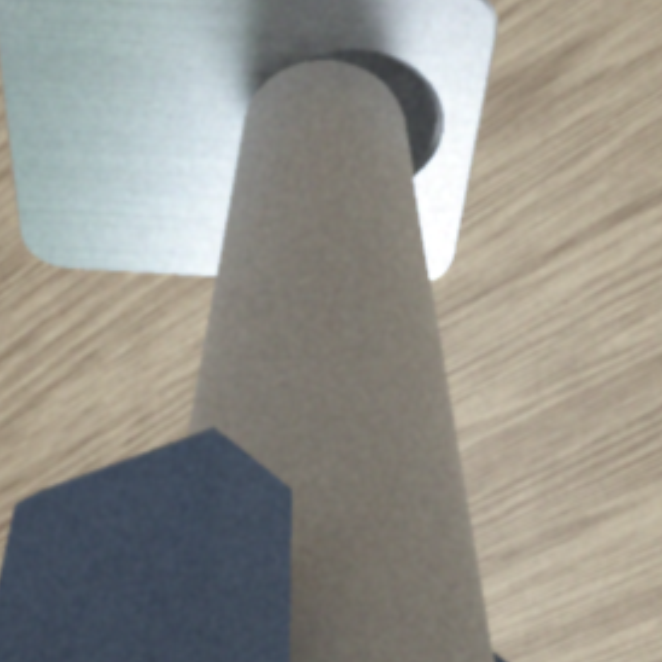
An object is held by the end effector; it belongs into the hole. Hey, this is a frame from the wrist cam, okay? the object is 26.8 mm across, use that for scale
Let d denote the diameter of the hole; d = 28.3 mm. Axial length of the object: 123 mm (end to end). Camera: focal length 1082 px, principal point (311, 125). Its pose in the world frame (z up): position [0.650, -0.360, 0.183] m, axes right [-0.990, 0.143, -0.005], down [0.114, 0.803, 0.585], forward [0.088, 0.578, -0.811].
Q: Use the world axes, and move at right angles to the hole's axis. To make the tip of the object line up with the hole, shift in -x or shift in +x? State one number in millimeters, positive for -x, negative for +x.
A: 4.6

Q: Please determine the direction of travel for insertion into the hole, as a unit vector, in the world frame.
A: [0.00, 0.00, -1.00]

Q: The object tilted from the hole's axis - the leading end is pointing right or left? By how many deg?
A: 0°

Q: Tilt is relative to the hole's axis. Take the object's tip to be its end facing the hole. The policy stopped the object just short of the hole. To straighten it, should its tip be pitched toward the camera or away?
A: Its tip should be pitched toward the camera.
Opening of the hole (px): (352, 126)
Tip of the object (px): (324, 137)
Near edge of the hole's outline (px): (351, 54)
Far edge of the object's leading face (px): (326, 209)
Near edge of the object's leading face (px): (321, 60)
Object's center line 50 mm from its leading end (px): (322, 306)
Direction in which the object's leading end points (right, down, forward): [0.01, -0.40, 0.92]
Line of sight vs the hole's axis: 36°
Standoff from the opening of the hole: 3.9 mm
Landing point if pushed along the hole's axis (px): (323, 123)
